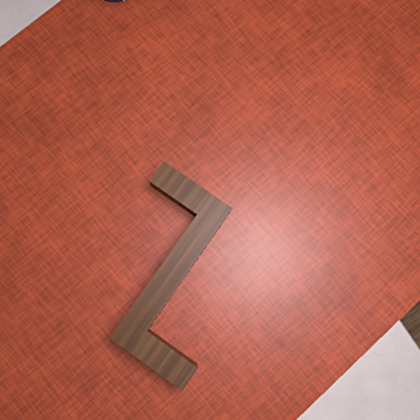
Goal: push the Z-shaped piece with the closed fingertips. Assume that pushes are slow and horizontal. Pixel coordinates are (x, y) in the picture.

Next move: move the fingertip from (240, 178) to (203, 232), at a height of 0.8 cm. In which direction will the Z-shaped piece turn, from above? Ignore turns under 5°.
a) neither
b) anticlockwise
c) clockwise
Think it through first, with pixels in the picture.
In the picture, it goes mostly down.
The center of mass is at (173, 271).
The push's line passes through the center of mass.
Pushing down, through the center of mass, slides it with almost no turn.
Answer: a
